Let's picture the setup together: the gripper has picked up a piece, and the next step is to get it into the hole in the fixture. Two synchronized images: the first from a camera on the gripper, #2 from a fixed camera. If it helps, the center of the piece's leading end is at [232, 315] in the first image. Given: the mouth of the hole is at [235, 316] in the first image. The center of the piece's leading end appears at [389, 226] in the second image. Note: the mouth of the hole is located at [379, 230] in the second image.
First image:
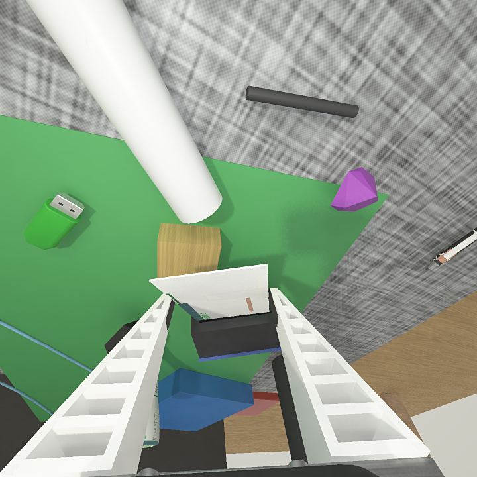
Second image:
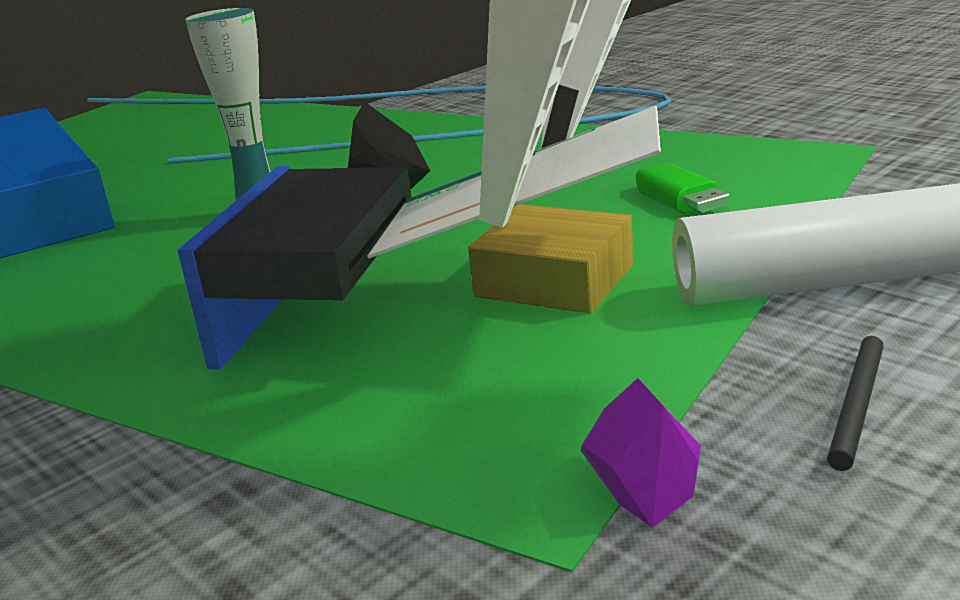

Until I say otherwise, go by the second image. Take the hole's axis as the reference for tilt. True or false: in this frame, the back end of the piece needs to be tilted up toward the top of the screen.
False
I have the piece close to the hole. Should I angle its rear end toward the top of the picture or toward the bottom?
Bottom
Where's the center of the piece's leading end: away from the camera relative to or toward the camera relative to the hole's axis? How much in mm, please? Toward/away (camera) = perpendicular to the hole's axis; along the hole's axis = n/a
away, 1.9 mm
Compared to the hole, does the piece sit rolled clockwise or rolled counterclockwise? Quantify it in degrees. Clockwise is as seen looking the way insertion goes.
clockwise, 3 degrees
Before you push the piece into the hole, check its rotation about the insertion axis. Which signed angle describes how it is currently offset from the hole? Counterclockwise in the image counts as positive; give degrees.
-3°
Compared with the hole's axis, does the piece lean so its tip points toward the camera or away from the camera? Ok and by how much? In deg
away, 1 degree
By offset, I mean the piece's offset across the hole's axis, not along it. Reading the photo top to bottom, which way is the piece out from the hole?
Toward the top
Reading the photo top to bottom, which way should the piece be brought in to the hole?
Toward the bottom
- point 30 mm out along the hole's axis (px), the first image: [233, 292]
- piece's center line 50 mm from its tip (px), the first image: [221, 295]
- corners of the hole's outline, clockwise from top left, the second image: [404, 195], [405, 201], [349, 271], [348, 265]
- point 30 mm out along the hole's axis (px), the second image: [474, 230]
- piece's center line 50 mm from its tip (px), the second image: [540, 170]
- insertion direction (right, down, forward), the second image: [-0.97, -0.01, 0.24]
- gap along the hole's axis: 2.6 mm
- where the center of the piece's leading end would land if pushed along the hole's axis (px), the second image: [381, 226]
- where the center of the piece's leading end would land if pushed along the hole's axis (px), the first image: [233, 317]
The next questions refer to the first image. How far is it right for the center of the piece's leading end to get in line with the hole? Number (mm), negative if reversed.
2.3
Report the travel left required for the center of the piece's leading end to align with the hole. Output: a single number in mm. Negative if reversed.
-2.3
